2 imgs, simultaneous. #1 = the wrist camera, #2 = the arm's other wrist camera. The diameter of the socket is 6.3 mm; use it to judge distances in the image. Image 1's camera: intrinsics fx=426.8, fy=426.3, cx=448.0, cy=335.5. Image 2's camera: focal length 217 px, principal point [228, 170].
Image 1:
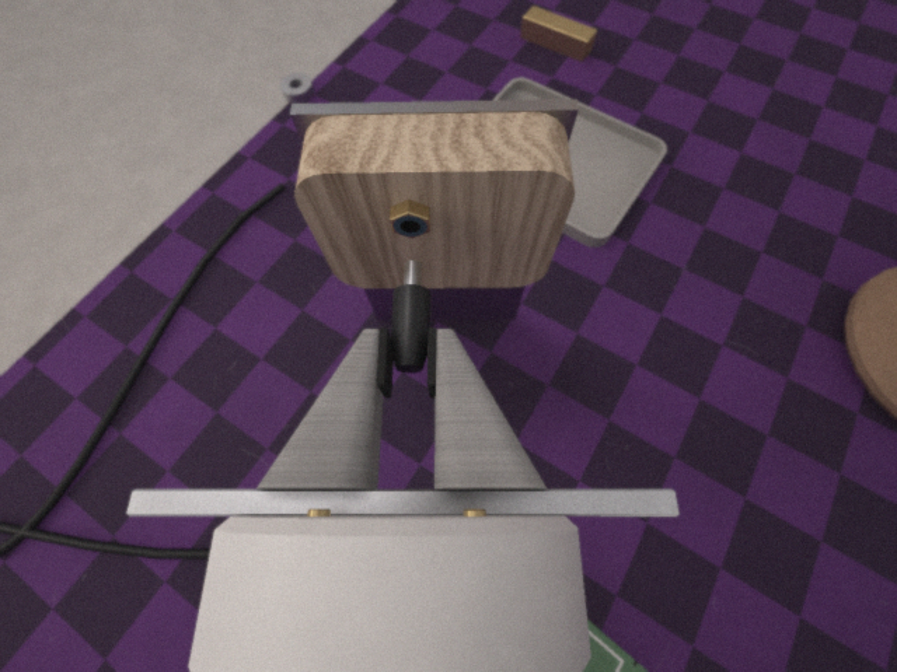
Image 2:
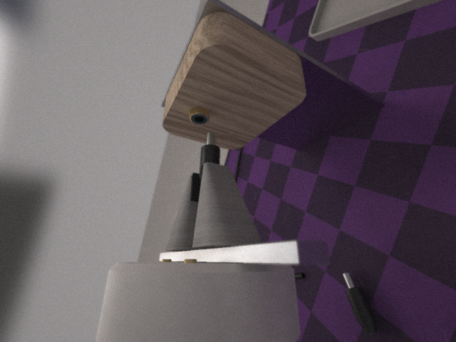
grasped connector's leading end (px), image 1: [413, 262]
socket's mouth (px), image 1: [410, 226]
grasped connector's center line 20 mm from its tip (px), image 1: [411, 320]
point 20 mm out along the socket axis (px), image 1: [407, 284]
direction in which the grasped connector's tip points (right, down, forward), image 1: [0.00, -0.92, 0.39]
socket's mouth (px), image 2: [199, 119]
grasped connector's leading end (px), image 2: [211, 133]
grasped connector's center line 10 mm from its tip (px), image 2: [210, 147]
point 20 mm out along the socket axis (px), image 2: [197, 148]
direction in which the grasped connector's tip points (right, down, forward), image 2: [0.01, -0.92, 0.39]
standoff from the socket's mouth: 7.7 mm
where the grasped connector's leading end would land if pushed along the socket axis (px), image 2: [211, 122]
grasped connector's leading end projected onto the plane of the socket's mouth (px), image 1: [414, 242]
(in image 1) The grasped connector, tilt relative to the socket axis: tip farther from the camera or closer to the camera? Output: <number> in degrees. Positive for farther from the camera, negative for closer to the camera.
1
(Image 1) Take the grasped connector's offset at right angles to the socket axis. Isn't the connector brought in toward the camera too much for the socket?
No
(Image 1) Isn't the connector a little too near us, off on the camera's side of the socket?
No
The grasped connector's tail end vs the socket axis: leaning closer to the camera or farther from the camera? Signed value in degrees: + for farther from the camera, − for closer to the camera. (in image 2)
0
